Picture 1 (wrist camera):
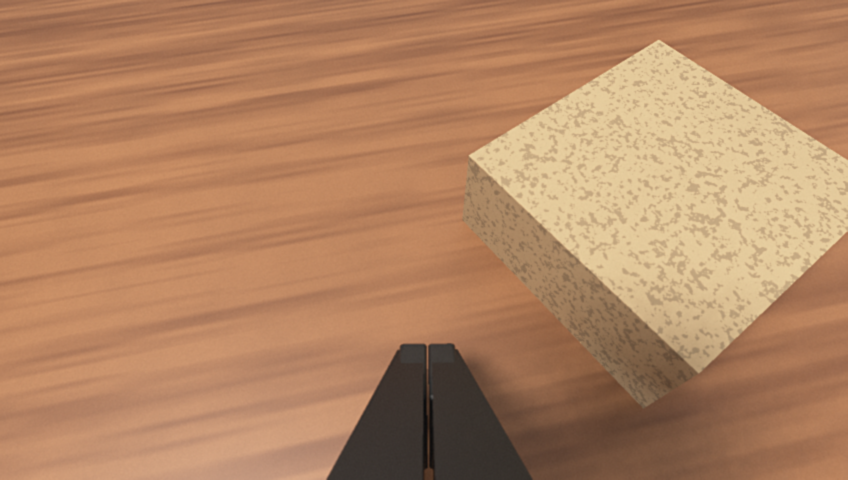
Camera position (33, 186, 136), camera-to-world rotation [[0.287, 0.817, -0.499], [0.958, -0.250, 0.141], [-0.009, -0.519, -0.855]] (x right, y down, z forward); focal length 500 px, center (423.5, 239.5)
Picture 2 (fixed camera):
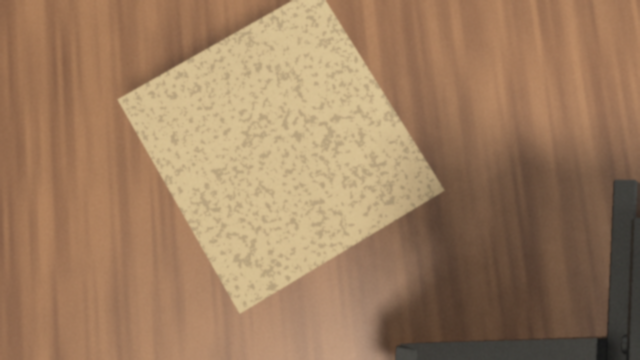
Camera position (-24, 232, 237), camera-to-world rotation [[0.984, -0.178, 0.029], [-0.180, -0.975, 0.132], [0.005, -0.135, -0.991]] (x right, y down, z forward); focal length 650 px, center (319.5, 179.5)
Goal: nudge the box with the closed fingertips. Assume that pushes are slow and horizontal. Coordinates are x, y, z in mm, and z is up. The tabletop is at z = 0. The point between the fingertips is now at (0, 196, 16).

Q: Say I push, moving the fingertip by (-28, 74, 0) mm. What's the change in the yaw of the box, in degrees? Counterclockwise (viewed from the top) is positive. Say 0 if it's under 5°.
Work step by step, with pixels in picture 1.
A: The push goes from (427, 377) to (644, 212).
In picture 1, it goes mostly right.
The center of mass is at (651, 206).
The push's line passes through the center of mass.
Pushing right, through the center of mass, slides it with almost no turn.
Answer: 0
